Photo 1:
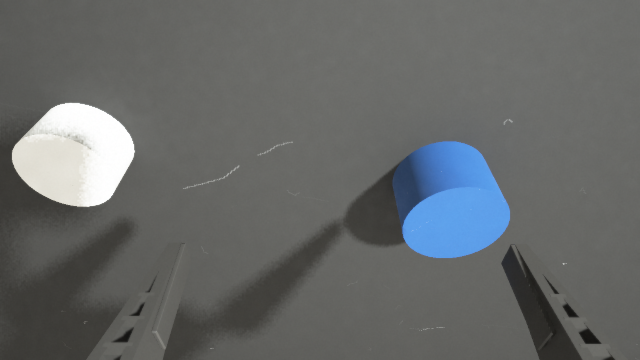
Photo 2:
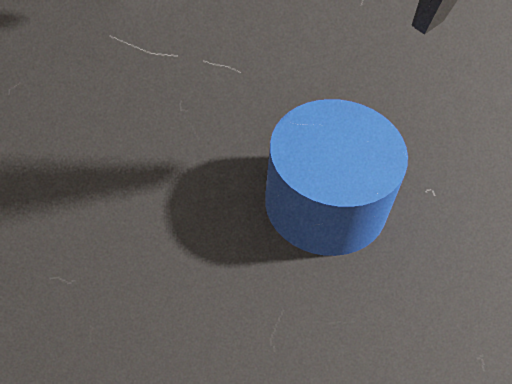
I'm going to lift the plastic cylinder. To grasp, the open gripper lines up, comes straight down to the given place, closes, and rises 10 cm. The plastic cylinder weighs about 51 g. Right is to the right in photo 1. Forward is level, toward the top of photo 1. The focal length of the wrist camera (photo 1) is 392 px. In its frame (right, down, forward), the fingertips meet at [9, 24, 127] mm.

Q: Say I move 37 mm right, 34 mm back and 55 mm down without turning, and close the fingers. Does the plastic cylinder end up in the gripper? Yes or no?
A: Yes

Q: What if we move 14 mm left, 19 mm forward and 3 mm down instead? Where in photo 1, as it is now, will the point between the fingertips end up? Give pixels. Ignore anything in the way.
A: [302, 206]

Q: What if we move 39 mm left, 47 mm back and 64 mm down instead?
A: [262, 211]

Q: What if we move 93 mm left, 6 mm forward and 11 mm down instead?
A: [71, 216]

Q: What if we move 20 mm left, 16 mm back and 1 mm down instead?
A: [288, 279]

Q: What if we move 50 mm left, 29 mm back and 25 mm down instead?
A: [222, 249]

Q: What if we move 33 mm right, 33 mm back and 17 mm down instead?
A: [421, 269]

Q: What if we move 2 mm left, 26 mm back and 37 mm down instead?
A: [336, 222]

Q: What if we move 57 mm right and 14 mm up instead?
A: [541, 290]
